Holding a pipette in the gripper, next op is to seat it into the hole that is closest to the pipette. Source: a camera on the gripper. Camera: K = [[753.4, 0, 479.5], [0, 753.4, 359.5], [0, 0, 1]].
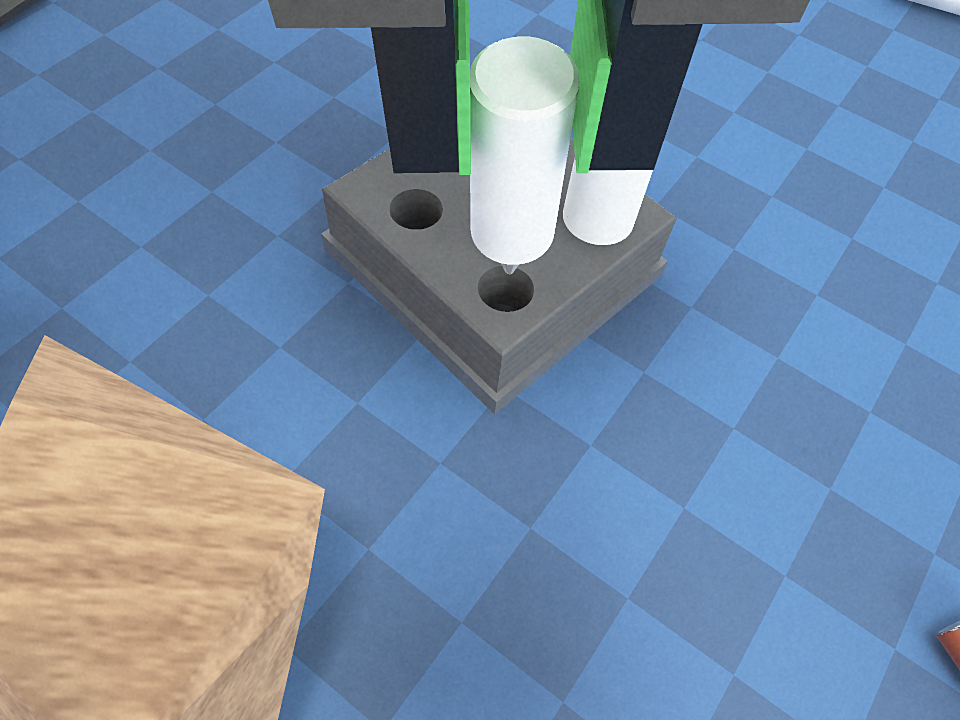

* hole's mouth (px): (505, 288)
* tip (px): (509, 270)
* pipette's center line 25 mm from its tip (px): (514, 202)
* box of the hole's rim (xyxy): [477, 265, 533, 311]
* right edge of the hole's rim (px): (534, 292)
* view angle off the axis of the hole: 36 deg
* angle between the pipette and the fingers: 0 deg
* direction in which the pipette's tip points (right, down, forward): [0.00, 0.41, 0.91]
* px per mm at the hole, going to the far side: 3.7
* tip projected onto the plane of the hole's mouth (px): (508, 275)
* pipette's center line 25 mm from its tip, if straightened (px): (520, 190)

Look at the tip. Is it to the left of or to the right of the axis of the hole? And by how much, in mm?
0.2 mm right

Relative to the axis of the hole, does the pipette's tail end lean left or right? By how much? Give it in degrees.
2 deg left

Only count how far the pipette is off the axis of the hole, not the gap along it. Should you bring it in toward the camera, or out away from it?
In toward the camera

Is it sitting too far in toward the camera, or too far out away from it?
Too far out away from it

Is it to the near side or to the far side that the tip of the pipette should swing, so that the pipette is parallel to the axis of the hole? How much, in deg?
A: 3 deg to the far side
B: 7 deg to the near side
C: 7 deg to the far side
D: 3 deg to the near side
B

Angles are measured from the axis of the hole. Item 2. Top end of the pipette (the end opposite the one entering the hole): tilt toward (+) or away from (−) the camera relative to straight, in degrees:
7°
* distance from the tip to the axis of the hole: 3.5 mm
